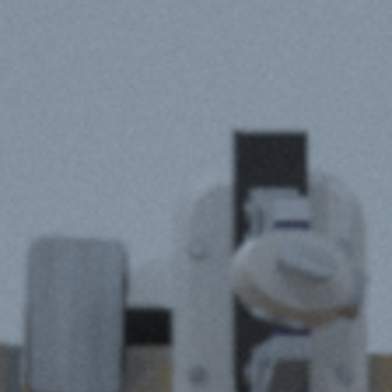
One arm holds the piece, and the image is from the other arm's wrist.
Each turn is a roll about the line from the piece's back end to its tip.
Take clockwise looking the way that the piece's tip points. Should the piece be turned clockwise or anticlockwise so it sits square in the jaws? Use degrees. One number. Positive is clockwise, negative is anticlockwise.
19
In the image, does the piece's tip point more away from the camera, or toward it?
Toward
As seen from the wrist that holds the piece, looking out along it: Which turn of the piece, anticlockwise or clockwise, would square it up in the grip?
Clockwise
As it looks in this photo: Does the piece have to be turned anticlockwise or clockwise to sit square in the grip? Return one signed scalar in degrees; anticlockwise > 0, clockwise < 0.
19
